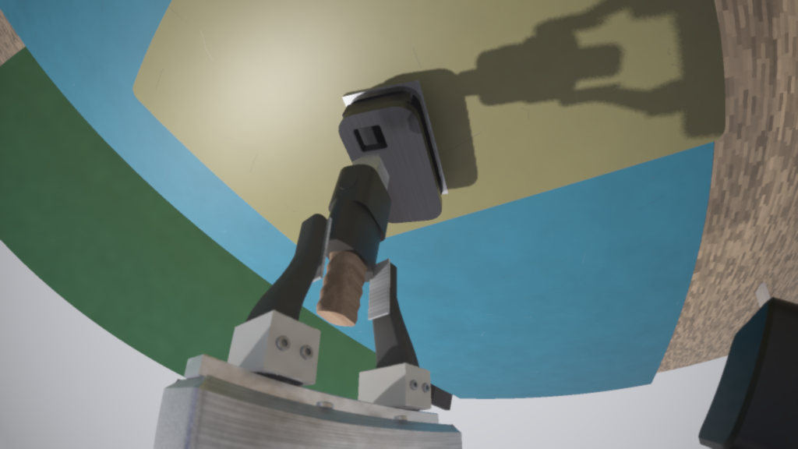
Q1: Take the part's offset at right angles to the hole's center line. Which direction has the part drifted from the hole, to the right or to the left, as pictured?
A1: It has drifted to the right.

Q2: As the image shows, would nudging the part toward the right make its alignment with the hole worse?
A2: Yes

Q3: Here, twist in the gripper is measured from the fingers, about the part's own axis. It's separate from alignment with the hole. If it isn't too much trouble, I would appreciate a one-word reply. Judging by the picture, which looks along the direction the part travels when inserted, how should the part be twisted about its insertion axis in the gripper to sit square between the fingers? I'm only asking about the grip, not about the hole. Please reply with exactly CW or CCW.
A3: CCW

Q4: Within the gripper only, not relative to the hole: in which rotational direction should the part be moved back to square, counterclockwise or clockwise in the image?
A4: Counterclockwise

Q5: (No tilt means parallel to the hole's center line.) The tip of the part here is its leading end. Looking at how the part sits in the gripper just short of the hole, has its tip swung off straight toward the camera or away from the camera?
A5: Its tip has swung 6° toward the camera.

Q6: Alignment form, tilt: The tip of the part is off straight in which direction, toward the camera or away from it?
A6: The tip is off straight by 6° toward the camera.

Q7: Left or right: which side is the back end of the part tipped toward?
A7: Right

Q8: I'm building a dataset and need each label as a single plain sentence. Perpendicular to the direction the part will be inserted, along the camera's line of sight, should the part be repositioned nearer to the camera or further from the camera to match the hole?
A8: It should be repositioned further from the camera.

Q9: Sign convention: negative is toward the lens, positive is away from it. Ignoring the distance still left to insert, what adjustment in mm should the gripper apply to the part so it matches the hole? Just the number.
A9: 3.8

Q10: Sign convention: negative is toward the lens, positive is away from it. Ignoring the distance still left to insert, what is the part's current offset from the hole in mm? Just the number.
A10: -3.8
